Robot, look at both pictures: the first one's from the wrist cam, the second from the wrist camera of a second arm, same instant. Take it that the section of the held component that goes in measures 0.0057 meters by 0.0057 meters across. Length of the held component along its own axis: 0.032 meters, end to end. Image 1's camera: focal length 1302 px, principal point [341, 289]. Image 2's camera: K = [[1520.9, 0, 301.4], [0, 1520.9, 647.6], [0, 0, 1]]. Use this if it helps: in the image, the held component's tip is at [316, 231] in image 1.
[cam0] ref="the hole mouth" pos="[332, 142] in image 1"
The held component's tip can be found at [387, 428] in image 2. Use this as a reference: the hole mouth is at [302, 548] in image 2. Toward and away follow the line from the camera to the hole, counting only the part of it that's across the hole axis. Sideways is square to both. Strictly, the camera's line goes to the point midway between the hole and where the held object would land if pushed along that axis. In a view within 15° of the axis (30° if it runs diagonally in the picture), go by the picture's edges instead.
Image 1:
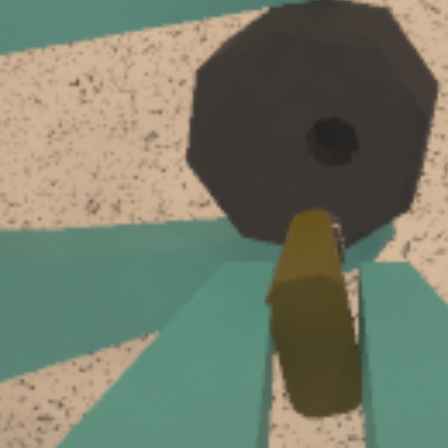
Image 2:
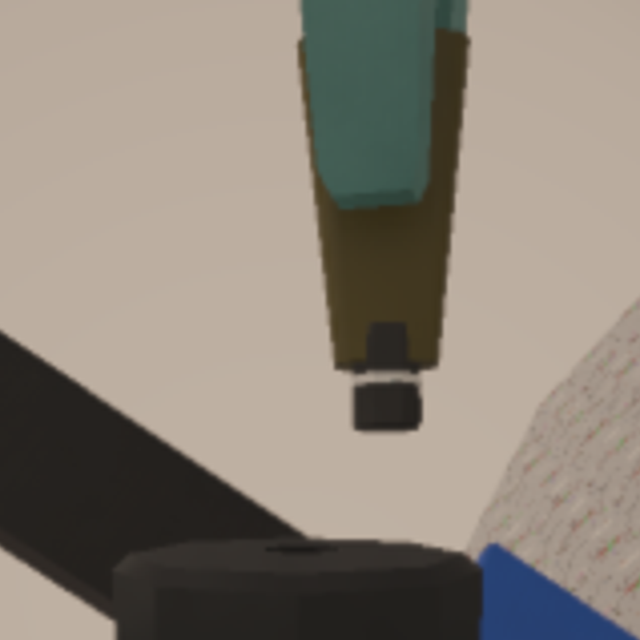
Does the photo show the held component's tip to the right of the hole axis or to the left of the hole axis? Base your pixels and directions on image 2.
right
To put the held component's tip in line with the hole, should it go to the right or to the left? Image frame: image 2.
left
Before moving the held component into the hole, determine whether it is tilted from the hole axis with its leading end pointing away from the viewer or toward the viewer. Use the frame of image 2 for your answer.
toward
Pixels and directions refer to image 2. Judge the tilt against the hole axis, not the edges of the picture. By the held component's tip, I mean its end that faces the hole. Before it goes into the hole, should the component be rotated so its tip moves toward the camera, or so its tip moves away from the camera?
It should be rotated so its tip moves away from the camera.
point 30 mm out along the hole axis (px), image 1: [282, 238]
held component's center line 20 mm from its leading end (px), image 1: [316, 298]
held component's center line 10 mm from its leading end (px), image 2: [385, 309]
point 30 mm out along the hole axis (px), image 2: [301, 188]
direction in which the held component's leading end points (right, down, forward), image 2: [0.01, 1.00, -0.01]
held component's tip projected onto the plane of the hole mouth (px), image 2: [386, 550]
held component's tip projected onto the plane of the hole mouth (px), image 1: [331, 199]
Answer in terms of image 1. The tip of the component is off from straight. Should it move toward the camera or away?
toward
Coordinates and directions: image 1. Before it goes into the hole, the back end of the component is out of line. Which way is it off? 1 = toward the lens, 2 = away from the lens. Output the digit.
1
